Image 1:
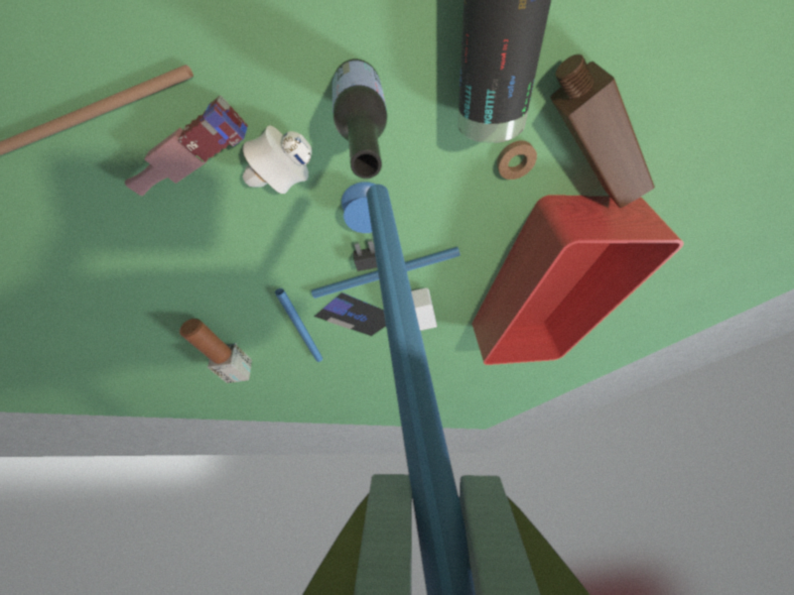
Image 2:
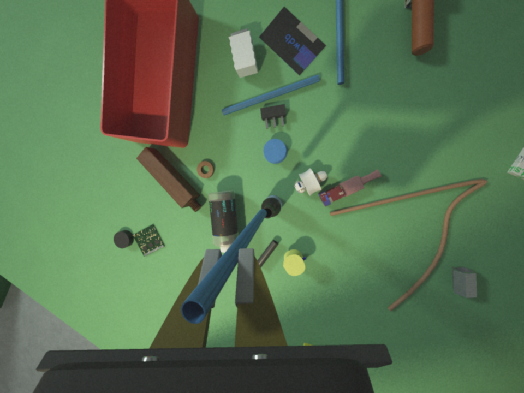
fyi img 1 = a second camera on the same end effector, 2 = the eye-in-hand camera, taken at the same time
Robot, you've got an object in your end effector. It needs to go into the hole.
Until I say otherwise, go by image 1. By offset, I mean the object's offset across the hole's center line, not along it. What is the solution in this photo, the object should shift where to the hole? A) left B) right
A

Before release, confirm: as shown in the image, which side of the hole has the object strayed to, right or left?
Right

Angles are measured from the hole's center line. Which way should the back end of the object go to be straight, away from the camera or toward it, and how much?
Away from the camera, 3 degrees.

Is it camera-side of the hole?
No.
